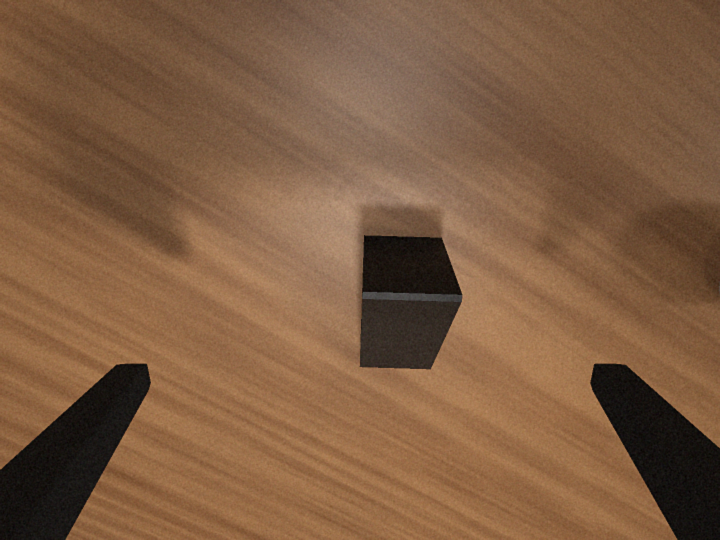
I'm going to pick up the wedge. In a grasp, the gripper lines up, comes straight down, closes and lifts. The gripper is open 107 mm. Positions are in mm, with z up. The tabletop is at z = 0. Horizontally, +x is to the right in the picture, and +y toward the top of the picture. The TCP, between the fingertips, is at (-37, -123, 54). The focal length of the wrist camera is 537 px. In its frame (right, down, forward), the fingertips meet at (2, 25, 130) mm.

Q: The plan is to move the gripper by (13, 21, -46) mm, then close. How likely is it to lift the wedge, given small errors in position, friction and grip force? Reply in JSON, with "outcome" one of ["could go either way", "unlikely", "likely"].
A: {"outcome": "could go either way"}

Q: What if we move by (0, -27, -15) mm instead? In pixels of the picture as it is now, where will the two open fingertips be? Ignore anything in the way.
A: (183, 422) and (555, 423)

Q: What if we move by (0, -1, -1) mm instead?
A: (153, 372) and (590, 373)

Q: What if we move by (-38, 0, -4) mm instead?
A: (5, 360) and (431, 360)

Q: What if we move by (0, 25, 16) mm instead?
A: (98, 314) and (646, 313)

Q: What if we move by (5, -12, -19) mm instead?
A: (199, 372) and (577, 372)
